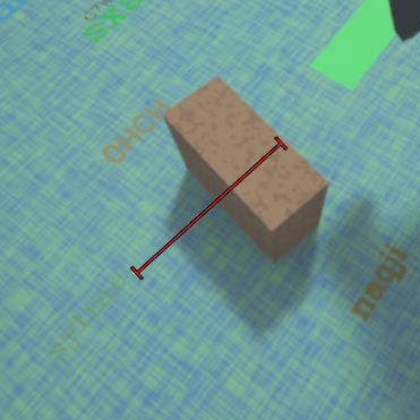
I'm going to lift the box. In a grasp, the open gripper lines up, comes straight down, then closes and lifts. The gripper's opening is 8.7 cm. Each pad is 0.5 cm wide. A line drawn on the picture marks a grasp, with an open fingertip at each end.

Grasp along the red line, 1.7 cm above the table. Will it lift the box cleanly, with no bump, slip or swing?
Yes.
